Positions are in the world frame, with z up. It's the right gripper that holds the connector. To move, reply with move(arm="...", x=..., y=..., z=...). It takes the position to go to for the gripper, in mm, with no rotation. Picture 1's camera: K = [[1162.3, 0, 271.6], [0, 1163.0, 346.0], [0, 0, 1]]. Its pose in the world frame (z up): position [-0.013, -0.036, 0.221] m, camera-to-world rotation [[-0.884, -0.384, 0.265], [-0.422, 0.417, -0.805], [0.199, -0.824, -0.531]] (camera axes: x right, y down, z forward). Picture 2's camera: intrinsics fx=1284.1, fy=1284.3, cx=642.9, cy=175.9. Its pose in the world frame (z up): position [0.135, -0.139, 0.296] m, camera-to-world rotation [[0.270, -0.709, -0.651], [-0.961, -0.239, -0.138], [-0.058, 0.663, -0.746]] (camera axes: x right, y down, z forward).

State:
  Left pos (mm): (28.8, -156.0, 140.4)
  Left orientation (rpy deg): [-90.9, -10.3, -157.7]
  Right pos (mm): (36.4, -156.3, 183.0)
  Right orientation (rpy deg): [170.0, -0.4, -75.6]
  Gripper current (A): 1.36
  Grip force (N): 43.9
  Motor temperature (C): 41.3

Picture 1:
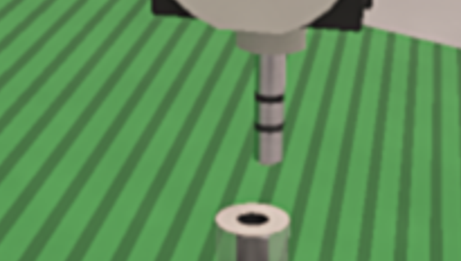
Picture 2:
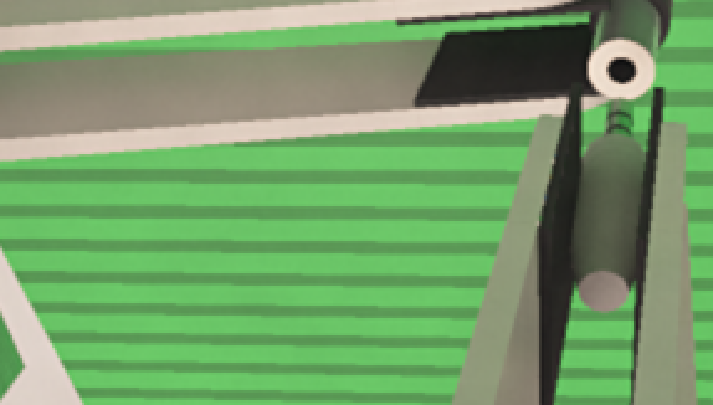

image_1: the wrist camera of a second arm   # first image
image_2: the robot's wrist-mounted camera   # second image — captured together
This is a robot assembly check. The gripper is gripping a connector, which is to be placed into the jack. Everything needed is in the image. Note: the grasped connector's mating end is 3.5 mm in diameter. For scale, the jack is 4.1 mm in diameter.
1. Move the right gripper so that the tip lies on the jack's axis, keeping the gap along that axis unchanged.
move(arm="right", x=37.9, y=-155.5, z=182.7)
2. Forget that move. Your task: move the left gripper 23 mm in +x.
move(arm="left", x=51.8, y=-156.0, z=140.4)
